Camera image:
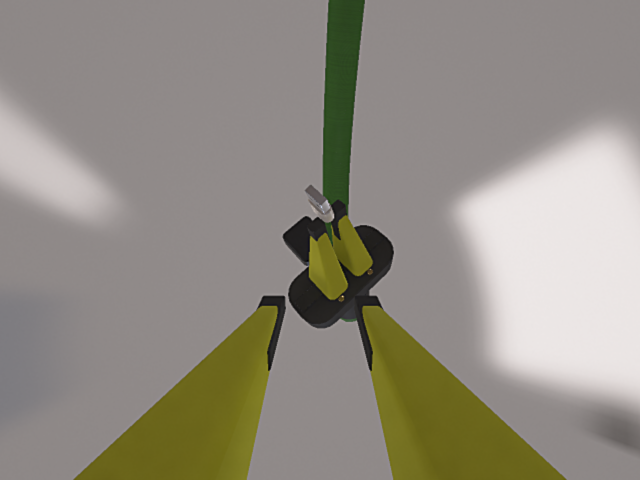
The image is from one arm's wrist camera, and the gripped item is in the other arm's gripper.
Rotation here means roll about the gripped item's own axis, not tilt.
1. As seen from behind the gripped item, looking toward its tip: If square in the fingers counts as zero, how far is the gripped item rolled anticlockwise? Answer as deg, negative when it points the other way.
-1
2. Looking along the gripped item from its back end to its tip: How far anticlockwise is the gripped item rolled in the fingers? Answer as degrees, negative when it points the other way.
-1
